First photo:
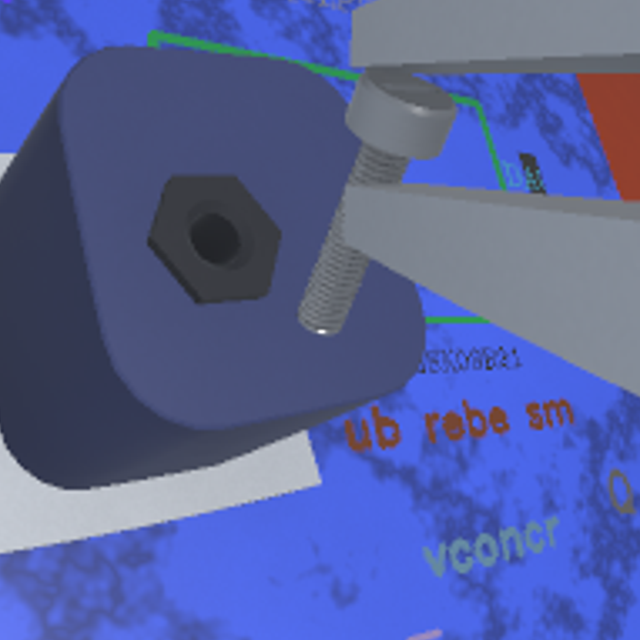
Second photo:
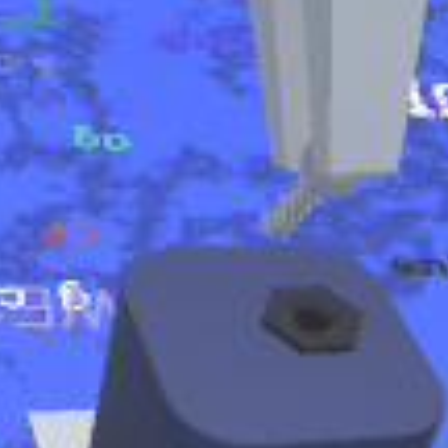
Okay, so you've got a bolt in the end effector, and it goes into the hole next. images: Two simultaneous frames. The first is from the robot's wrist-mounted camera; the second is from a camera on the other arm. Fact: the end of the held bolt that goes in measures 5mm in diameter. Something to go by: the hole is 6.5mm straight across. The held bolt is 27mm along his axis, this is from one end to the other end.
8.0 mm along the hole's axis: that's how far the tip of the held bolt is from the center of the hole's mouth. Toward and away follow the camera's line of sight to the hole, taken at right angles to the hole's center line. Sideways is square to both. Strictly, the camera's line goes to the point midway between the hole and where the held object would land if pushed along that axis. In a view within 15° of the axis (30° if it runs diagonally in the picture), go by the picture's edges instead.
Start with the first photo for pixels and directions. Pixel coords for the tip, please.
[319, 321]

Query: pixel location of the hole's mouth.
[220, 234]

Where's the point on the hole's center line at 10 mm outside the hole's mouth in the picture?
[265, 196]

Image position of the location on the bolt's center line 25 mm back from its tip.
[403, 107]

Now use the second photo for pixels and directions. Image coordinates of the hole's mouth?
[313, 315]

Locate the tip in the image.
[274, 224]

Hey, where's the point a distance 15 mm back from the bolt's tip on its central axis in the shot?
[310, 186]

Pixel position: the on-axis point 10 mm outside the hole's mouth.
[327, 264]

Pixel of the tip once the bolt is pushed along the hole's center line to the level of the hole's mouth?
[264, 264]

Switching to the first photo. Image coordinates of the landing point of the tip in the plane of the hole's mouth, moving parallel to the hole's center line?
[278, 344]

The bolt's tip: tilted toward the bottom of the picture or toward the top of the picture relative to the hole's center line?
down

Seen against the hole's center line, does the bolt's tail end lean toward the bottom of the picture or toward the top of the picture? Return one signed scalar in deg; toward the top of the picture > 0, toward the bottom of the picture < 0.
29.1

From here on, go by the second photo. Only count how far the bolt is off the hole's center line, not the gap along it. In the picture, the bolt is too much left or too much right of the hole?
Too much left

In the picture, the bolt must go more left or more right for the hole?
More right

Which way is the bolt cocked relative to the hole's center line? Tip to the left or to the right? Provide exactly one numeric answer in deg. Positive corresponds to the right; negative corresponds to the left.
-15.5

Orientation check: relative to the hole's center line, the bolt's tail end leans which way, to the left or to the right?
right
